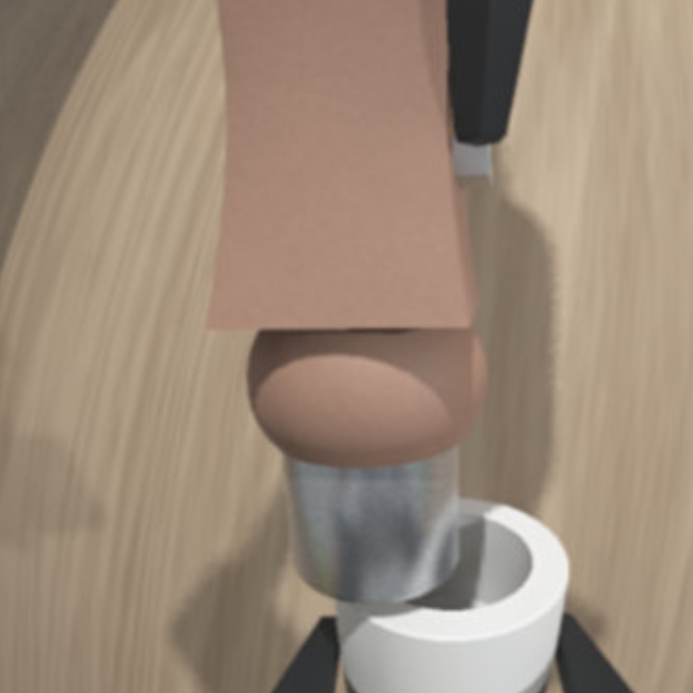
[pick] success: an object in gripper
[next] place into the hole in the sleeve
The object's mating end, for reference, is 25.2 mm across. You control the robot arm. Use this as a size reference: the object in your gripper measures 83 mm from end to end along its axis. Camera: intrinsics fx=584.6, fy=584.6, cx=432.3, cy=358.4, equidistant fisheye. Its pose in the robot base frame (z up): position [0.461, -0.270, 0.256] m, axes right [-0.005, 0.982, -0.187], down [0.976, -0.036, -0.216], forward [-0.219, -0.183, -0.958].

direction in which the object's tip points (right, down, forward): [0.02, 0.99, 0.17]
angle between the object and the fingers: 0.0°
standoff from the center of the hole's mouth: 2.6 mm
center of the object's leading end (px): [376, 561]
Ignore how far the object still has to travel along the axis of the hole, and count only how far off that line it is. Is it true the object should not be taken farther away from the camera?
No
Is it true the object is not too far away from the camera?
Yes
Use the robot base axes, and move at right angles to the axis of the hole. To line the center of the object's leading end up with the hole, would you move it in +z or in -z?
-z
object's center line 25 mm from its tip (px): [367, 404]
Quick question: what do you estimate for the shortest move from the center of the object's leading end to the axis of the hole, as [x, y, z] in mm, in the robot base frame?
[-2.5, 10.5, -6.4]
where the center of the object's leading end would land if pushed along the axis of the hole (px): [376, 574]
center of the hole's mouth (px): [450, 556]
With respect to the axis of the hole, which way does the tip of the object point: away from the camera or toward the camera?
toward
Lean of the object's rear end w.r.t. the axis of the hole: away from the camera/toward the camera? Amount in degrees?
7.6° away
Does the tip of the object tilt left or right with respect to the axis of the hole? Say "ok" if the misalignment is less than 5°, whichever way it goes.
ok
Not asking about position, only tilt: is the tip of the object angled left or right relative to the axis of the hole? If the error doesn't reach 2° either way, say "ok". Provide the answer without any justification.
ok
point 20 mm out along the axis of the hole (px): [453, 447]
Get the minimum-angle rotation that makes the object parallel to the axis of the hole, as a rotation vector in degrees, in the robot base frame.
[-1, 7, -3]
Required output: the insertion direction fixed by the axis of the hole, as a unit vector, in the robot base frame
[0.87, -0.10, -0.49]
